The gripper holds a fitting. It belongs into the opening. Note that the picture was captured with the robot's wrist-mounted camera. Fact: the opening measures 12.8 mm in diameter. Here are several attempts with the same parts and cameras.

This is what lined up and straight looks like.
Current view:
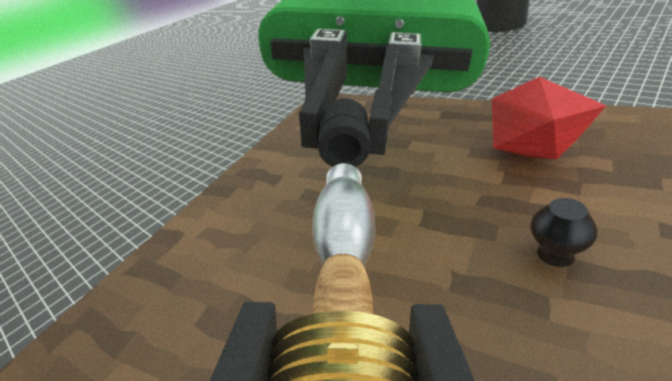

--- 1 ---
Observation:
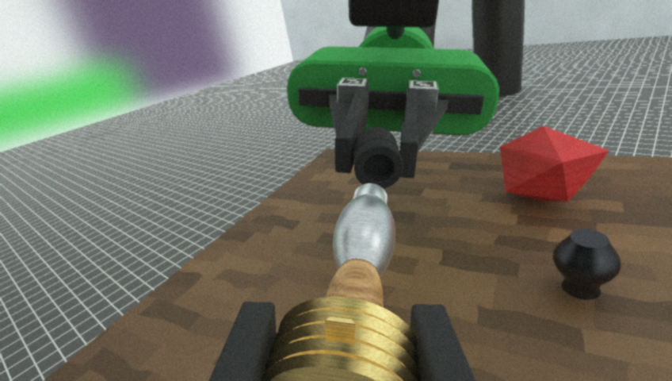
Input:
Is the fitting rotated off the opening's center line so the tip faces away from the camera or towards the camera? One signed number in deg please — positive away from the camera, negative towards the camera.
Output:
-1

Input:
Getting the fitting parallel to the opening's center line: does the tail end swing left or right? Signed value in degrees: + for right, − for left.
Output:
+8
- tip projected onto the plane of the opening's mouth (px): (367, 169)
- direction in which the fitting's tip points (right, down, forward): [0.16, -0.52, 0.84]

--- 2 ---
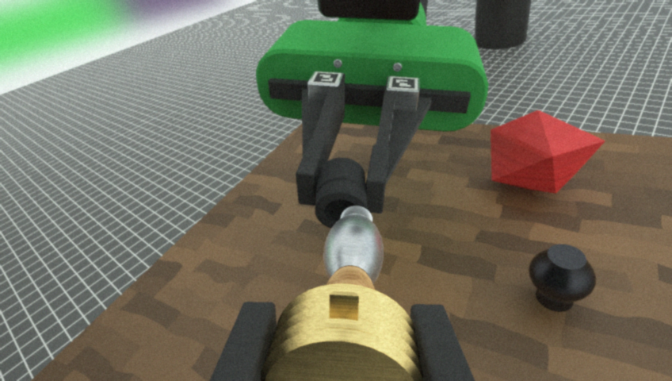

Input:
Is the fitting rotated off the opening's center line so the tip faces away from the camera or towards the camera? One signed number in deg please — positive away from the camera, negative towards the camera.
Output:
+19

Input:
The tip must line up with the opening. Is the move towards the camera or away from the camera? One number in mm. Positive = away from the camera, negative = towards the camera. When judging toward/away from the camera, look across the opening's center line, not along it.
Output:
-0.4

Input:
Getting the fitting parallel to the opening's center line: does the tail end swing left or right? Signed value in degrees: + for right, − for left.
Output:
+4
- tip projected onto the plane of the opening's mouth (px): (356, 213)
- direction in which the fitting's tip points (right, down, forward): [0.09, -0.37, 0.92]

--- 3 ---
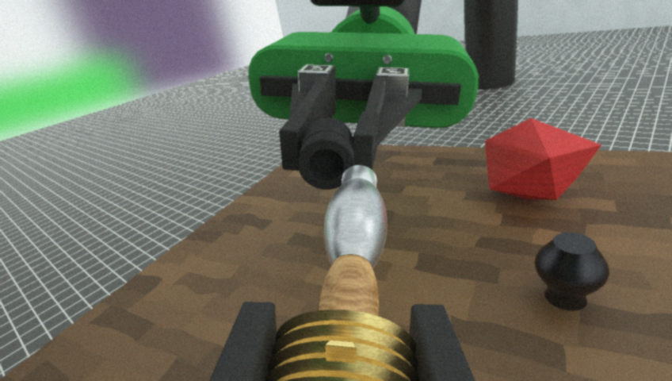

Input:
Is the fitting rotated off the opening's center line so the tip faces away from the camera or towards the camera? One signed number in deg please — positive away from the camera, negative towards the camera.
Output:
-9

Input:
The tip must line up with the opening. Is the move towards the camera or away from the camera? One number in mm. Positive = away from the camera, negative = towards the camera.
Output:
-2.6

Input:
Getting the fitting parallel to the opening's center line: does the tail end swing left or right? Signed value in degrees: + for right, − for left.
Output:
+4
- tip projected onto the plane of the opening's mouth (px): (359, 172)
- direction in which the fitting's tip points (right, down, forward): [0.10, -0.64, 0.76]

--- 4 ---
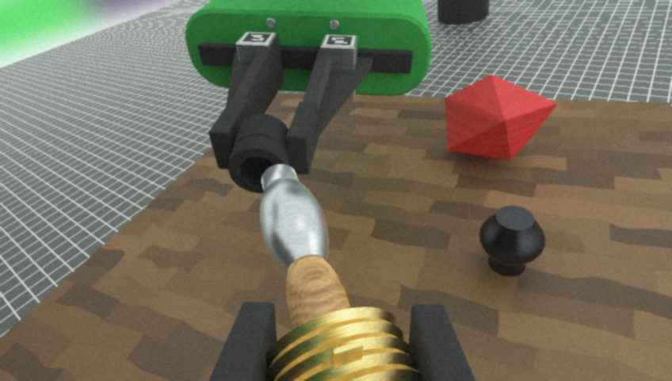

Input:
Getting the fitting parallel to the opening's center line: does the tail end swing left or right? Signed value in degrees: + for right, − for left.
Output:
-15
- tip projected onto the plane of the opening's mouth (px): (279, 172)
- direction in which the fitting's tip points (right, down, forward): [-0.30, -0.64, 0.70]

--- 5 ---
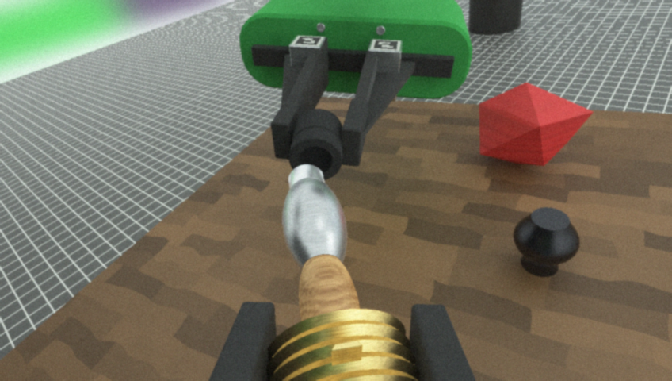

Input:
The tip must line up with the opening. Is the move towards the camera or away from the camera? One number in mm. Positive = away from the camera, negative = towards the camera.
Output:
+1.8

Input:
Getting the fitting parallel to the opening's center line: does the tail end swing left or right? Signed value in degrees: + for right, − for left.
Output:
-11
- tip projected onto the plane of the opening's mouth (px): (308, 156)
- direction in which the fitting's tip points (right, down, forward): [-0.17, -0.64, 0.75]

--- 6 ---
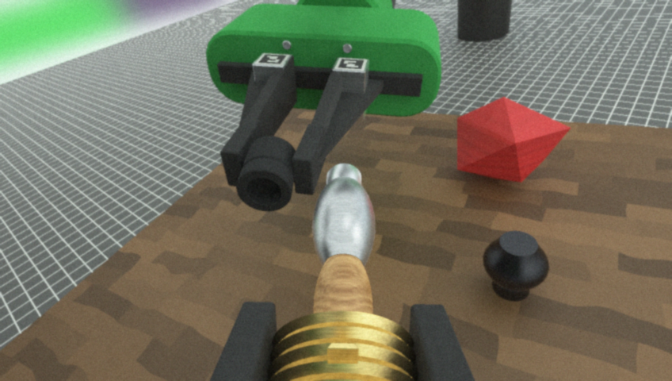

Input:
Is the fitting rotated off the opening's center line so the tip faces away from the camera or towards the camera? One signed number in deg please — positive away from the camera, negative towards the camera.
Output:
0

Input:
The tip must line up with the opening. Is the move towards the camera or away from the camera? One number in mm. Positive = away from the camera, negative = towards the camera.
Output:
+12.4

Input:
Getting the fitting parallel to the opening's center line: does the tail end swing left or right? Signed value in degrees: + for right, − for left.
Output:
0
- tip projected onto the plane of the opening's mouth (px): (343, 176)
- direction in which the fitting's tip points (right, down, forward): [0.02, -0.65, 0.76]
